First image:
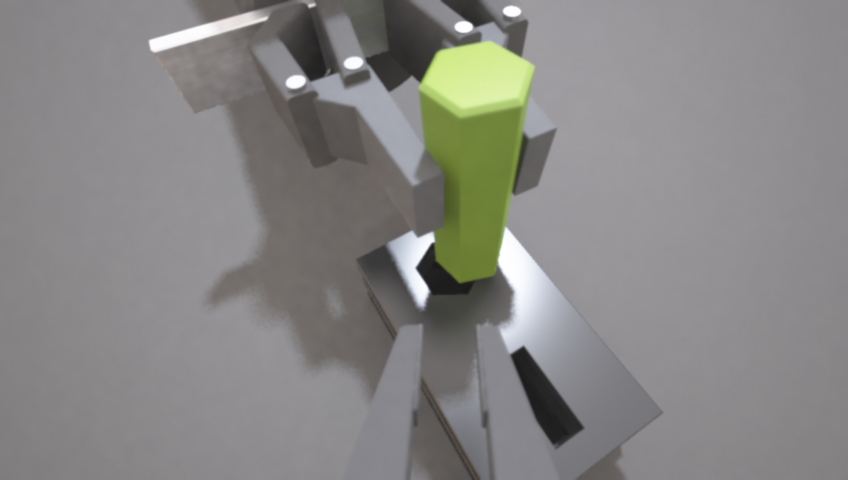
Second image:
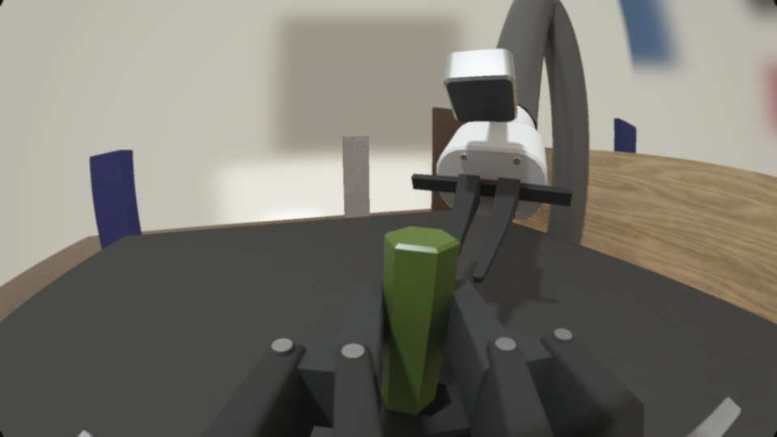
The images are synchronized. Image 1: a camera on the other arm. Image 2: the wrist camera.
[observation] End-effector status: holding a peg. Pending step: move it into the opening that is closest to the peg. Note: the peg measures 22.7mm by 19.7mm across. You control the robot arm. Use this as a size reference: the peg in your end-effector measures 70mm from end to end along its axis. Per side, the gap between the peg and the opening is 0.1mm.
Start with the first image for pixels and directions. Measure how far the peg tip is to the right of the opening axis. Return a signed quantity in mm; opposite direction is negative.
6.4
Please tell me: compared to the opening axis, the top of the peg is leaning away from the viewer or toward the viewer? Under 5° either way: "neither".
neither
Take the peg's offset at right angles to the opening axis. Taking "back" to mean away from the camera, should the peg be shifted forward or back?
forward
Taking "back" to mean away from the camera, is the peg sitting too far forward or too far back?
too far back
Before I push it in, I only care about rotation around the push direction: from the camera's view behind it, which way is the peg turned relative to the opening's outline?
Counterclockwise
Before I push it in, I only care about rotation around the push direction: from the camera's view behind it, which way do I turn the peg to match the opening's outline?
Clockwise
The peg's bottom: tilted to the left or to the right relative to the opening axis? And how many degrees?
Right, 2°
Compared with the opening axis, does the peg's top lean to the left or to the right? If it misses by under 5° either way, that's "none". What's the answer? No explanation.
none
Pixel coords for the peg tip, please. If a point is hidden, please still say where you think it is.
(469, 254)
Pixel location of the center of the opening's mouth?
(449, 267)
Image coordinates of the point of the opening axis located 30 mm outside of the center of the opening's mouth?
(451, 216)
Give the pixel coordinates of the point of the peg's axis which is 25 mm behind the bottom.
(471, 211)
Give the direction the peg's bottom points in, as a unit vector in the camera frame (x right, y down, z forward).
[0.08, 0.52, 0.85]
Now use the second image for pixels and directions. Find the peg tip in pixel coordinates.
(406, 396)
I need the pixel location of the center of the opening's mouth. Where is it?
(425, 396)
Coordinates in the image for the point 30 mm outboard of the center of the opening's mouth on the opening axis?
(431, 343)
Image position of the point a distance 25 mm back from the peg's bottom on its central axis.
(411, 354)
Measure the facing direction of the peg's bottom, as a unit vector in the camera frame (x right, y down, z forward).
[-0.03, 0.97, 0.25]
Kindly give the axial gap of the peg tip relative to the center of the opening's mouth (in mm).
1.3 mm
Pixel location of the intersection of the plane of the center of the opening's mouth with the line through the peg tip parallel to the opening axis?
(406, 397)
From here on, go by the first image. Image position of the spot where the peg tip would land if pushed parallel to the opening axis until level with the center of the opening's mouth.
(469, 256)
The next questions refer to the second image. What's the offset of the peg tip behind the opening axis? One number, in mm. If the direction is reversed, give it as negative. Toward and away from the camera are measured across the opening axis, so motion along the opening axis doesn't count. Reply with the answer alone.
-1.6
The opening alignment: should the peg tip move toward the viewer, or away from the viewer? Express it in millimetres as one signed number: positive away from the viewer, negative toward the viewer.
1.6
